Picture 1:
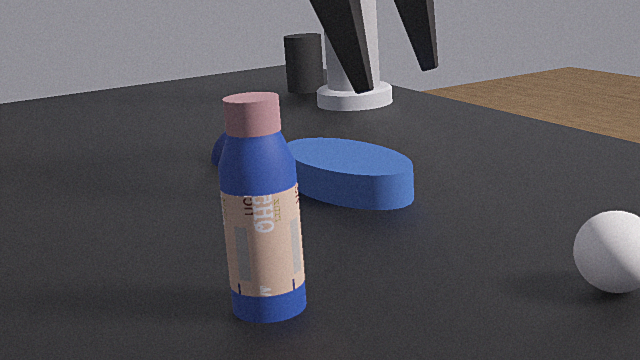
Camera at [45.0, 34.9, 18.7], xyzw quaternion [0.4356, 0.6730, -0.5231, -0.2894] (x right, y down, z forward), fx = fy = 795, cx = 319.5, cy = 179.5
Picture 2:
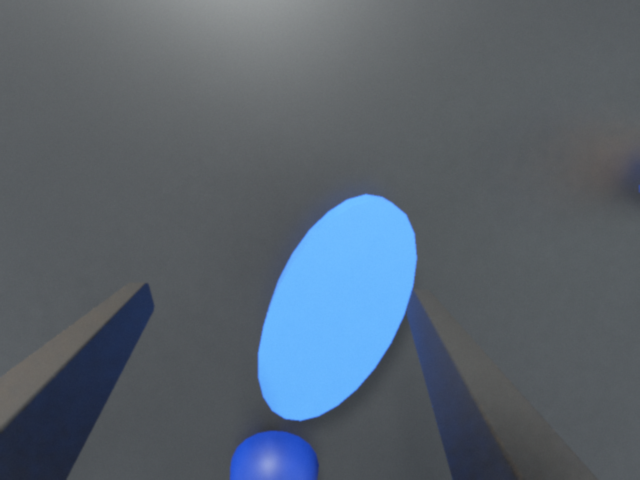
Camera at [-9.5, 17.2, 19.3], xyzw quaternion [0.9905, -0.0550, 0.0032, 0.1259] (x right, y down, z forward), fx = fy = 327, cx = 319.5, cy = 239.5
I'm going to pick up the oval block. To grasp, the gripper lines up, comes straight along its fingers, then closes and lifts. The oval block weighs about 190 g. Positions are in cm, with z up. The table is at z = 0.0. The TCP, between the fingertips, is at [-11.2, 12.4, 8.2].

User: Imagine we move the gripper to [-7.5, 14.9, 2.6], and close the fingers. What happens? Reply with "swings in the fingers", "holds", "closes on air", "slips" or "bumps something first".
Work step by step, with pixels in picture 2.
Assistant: Open fingertips: [264, 194] and [447, 200]
Their height above the table: 2.6 cm
Way in: clear.
The fingers overlap it by 0.2 cm from their tips.
They meet a corner or a slope.
That's too steep for friction to hold.
Answer: slips

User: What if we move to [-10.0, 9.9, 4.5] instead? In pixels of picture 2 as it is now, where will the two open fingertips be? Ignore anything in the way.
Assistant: [222, 306] and [412, 310]

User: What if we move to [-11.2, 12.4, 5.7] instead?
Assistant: [179, 271] and [392, 276]

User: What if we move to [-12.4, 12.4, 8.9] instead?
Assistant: [106, 306] and [378, 312]

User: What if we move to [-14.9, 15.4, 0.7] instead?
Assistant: [137, 197] and [304, 202]

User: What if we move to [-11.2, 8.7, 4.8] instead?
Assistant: [203, 335] and [392, 338]

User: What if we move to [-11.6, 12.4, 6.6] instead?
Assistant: [161, 279] and [388, 284]
